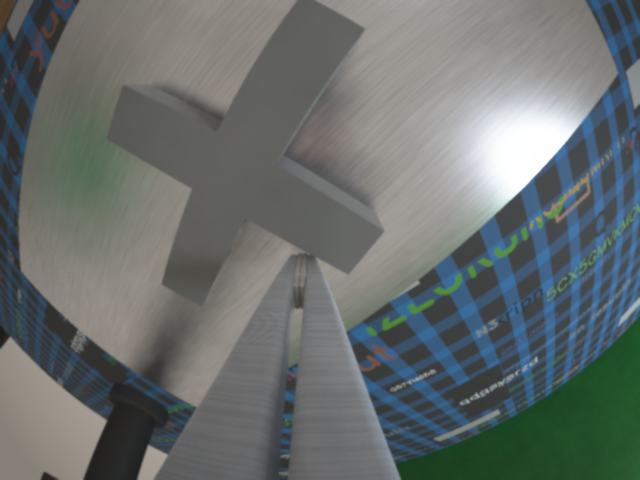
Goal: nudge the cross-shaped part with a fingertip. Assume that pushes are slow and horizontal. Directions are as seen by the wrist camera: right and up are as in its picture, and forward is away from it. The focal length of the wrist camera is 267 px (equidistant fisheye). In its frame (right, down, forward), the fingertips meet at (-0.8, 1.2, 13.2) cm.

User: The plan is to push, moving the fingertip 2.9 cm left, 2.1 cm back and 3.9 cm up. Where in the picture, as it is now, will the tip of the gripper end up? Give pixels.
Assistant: (234, 179)

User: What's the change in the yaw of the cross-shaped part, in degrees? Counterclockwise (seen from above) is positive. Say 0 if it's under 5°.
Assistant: 0
